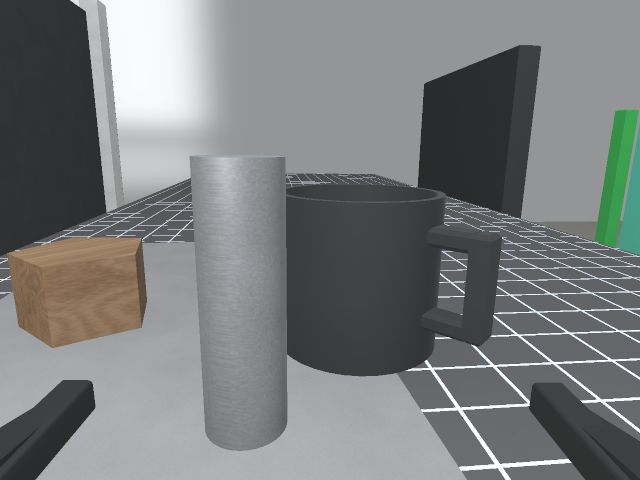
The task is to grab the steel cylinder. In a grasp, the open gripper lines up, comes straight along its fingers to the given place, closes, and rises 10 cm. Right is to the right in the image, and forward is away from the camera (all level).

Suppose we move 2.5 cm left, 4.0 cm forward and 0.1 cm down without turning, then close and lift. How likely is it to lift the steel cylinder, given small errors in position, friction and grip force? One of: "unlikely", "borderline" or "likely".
unlikely
